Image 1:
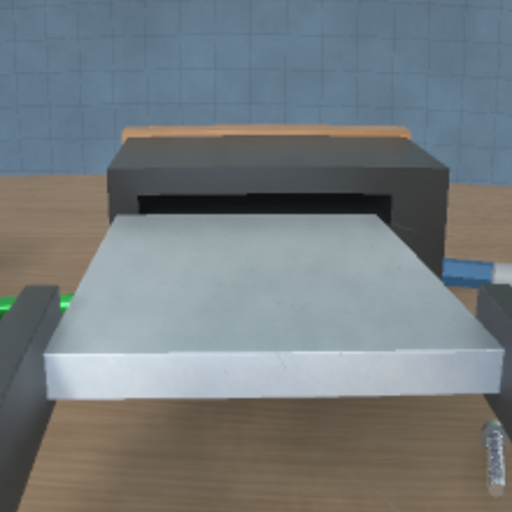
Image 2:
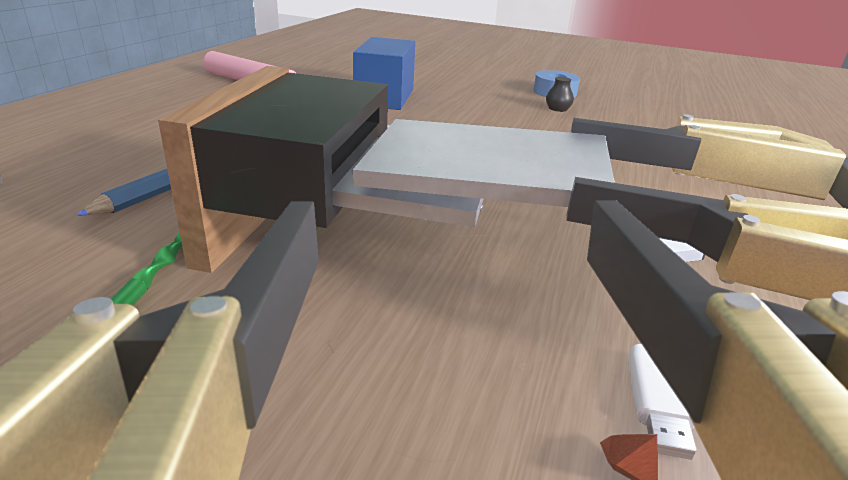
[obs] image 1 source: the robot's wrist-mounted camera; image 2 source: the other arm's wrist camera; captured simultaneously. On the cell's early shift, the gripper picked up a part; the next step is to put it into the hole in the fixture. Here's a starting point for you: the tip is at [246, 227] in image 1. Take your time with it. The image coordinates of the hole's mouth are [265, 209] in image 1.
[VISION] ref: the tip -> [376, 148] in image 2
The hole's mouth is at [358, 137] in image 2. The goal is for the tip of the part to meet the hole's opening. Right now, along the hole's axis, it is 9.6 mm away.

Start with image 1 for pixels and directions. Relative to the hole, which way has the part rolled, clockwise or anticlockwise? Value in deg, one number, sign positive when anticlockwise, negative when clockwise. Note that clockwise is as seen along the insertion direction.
-0.4

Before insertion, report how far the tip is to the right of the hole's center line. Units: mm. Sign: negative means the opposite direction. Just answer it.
-5.1

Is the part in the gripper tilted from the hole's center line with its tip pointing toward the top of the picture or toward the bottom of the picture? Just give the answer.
Down

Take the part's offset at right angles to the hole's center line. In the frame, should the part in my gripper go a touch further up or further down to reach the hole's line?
up

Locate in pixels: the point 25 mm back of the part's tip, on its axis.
[252, 251]

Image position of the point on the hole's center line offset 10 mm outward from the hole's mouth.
[268, 219]

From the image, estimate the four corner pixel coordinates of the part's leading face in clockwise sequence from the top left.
[116, 215], [375, 214], [374, 240], [117, 241]

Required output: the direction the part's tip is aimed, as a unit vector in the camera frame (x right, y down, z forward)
[-0.03, -0.33, 0.94]

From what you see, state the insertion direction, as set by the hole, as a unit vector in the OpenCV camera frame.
[-0.03, -0.37, 0.93]

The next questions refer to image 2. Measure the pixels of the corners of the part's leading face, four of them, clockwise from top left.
[395, 118], [395, 132], [353, 185], [352, 169]

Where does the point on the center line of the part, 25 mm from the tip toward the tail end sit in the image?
[434, 153]

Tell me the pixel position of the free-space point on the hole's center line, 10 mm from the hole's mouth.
[380, 140]

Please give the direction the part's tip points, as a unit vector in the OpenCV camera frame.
[-0.98, -0.11, 0.17]

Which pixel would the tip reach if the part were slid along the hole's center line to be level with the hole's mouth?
[354, 145]

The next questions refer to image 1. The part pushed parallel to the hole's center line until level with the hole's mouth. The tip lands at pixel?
[245, 217]
